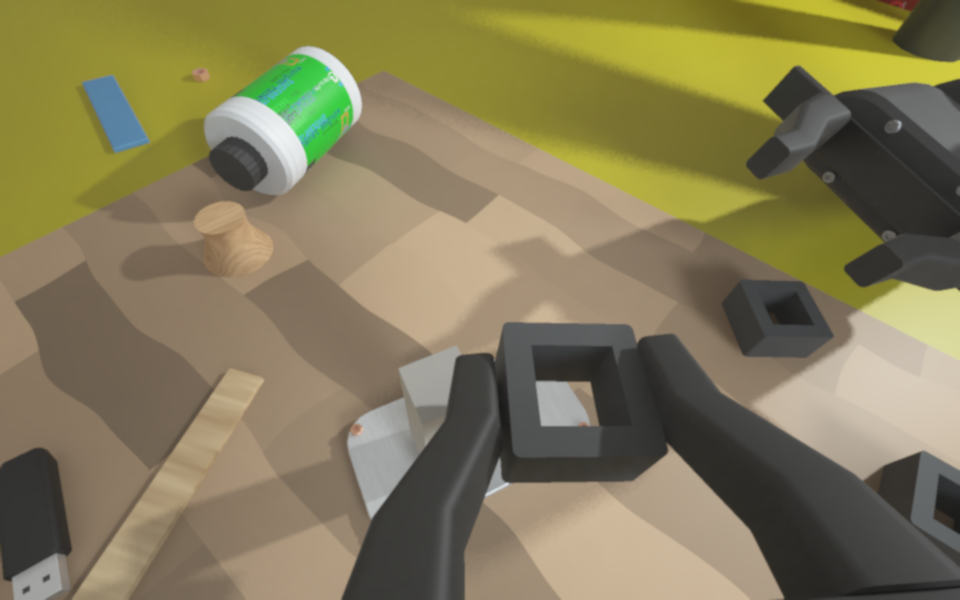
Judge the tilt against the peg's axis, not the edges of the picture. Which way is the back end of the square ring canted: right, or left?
It's canted right.
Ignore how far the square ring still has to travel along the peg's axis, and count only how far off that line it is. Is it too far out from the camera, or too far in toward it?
Too far in toward the camera, 7.7 mm.
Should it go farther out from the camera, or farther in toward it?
Farther out from the camera, 7.7 mm.
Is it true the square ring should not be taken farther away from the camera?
No
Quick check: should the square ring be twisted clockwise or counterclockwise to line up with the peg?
counterclockwise
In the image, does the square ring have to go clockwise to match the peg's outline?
No.
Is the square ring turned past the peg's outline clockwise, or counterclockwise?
clockwise
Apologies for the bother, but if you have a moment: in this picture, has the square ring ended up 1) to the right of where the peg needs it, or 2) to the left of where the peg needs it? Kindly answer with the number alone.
1
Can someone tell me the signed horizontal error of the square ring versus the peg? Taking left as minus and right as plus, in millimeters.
+33.3 mm
